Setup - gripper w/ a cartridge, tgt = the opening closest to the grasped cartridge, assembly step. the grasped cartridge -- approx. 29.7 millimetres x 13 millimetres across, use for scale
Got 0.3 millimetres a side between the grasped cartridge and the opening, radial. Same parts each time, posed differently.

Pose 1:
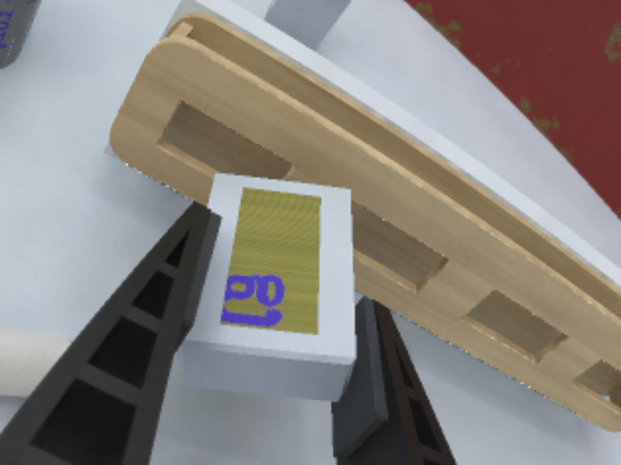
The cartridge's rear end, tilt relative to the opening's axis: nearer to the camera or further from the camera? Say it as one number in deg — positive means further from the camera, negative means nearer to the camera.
+2
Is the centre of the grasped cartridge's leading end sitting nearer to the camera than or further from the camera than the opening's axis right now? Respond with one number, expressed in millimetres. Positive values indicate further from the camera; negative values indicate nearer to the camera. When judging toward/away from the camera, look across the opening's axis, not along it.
+1.7
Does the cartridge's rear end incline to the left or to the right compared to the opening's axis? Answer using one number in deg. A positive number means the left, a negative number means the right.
-5
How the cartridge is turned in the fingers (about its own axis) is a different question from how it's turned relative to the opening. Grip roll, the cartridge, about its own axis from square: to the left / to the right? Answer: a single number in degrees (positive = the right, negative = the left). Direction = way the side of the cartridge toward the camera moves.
-24
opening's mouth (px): [224, 155]
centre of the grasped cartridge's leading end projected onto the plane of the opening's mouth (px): [285, 182]
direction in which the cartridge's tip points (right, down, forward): [0.00, -0.72, 0.69]

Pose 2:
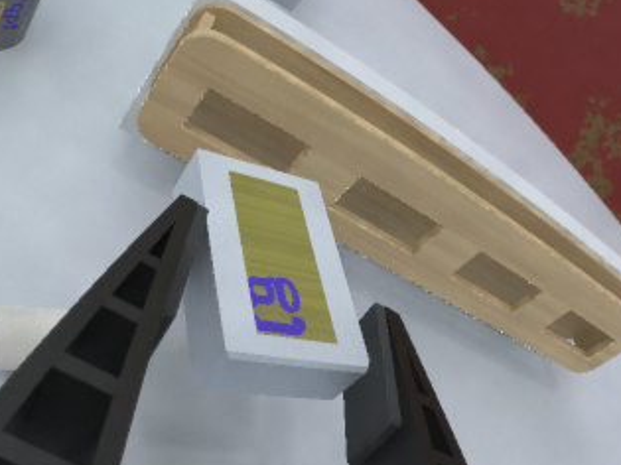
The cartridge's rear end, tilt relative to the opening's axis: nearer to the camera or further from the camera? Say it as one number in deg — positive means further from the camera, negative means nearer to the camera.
+6
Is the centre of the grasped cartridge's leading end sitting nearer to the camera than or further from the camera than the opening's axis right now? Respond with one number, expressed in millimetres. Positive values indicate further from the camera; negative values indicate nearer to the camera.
-5.1
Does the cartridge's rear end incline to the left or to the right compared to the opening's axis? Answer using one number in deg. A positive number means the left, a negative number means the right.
-14
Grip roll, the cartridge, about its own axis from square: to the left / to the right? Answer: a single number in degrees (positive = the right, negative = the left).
0
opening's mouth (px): [247, 137]
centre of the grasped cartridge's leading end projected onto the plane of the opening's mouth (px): [256, 122]
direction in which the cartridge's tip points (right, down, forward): [-0.22, -0.82, 0.52]

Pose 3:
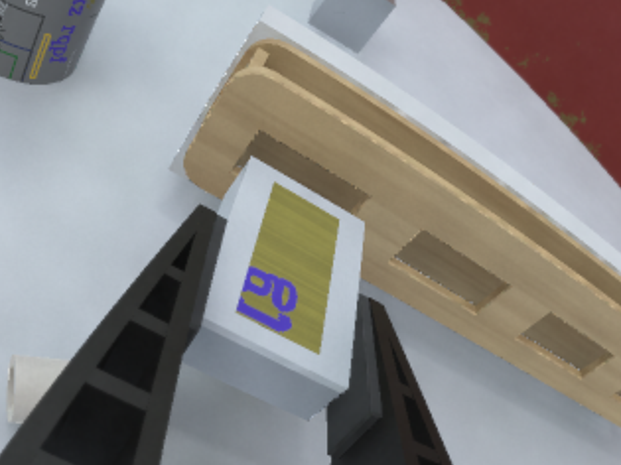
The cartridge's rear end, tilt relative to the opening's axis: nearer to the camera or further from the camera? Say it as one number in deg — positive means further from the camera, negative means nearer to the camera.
0
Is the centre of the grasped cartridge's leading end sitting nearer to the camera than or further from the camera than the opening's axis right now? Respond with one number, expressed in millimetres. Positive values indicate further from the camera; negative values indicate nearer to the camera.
0.0
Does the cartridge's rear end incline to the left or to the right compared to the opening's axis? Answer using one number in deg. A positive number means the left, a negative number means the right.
0
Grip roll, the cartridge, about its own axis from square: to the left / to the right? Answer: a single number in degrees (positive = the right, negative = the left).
0
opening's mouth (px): [300, 184]
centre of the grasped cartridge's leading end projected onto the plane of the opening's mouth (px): [300, 184]
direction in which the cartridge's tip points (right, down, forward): [0.10, -0.70, 0.71]

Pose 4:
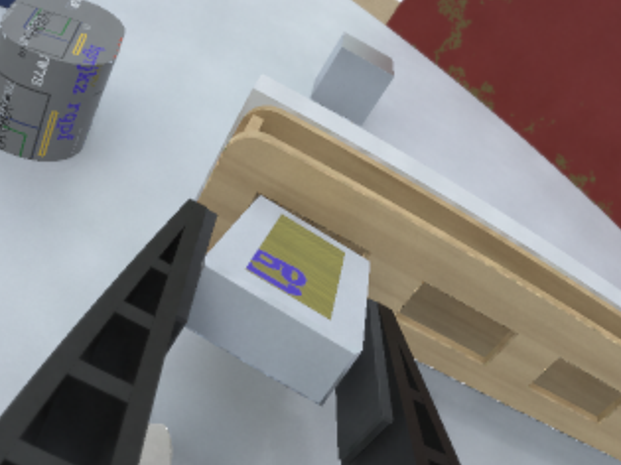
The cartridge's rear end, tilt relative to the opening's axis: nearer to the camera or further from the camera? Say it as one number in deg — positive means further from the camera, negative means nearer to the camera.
-16
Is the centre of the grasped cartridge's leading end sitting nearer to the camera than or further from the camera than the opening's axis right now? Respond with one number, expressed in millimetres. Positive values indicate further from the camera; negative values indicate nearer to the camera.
-2.1
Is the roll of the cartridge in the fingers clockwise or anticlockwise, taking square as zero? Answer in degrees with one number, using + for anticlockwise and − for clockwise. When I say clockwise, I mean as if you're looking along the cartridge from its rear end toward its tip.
+2
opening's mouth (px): [301, 244]
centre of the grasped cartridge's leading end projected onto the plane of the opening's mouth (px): [304, 237]
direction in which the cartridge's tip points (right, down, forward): [0.08, -0.36, 0.93]
